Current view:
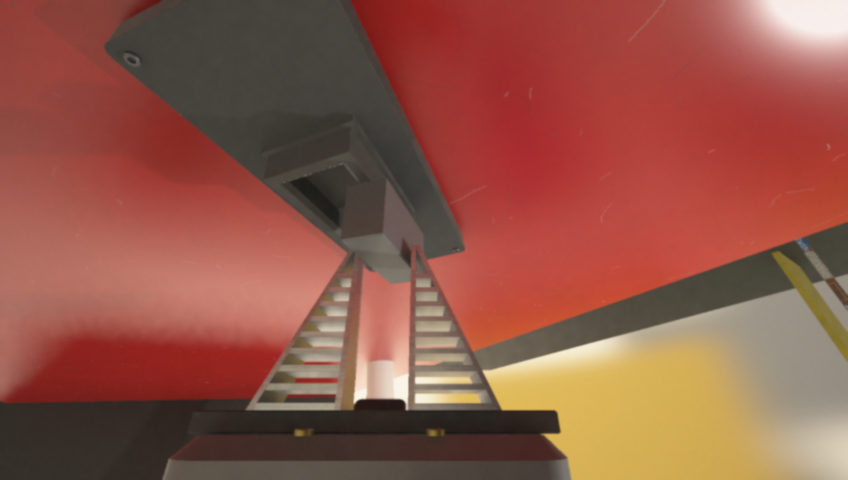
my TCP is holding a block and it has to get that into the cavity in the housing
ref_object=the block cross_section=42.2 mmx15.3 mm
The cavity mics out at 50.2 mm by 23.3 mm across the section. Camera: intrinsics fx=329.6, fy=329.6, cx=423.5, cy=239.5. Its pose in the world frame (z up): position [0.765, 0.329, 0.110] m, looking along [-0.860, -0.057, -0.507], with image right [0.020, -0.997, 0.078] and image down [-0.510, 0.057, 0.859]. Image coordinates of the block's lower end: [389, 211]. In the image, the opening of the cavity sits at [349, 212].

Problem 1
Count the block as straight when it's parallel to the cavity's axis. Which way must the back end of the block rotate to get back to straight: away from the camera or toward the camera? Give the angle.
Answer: Toward the camera, 3°
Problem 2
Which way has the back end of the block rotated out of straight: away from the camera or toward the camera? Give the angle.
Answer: Away from the camera, 3°
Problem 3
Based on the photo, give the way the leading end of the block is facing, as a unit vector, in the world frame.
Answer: [0.04, -0.08, -1.00]
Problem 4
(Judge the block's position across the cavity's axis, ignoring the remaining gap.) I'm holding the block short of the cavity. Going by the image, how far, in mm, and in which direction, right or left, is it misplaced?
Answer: 17 mm, right
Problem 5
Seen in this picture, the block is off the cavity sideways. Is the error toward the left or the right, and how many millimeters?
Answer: Toward the right, 17 mm
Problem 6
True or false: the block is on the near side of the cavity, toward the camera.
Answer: True
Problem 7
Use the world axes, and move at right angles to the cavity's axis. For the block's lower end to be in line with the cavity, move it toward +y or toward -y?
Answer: +y
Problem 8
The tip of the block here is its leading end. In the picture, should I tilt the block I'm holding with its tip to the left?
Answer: Yes
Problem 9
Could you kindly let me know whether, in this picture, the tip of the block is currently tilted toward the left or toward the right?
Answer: The tip is tilted toward the right.
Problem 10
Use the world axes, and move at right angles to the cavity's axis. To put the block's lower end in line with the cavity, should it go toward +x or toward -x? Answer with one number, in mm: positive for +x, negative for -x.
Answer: -6
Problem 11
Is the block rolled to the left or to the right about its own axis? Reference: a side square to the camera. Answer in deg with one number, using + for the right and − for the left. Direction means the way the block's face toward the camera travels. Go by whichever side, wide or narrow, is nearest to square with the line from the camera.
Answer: -25
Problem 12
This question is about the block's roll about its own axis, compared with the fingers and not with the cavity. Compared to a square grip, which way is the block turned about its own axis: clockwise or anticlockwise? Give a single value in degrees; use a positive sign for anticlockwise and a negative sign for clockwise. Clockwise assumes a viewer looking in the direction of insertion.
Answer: 18
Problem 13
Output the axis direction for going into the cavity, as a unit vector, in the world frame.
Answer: [0.00, 0.00, -1.00]
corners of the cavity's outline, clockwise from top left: [288, 185], [342, 167], [397, 234], [354, 245]
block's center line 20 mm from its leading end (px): [387, 255]
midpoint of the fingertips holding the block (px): [387, 250]
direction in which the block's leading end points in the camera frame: [0.00, -0.88, 0.47]
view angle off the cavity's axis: 55 degrees
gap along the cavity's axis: 5 mm
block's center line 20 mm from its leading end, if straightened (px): [391, 254]
